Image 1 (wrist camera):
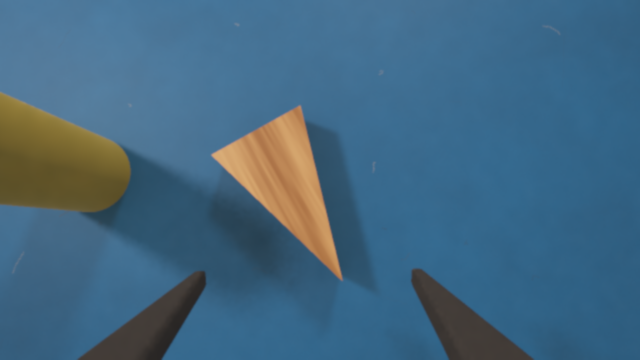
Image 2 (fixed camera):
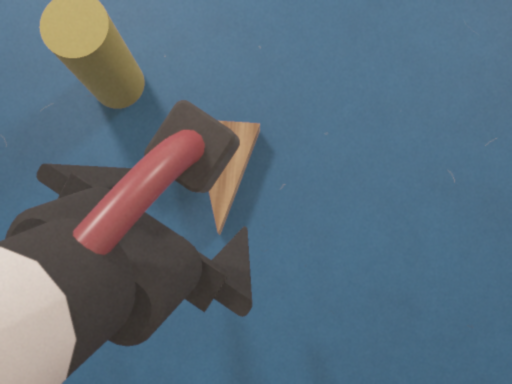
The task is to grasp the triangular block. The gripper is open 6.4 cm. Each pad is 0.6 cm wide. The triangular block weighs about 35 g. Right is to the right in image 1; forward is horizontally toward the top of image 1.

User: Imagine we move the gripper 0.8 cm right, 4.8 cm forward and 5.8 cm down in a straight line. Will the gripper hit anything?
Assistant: No
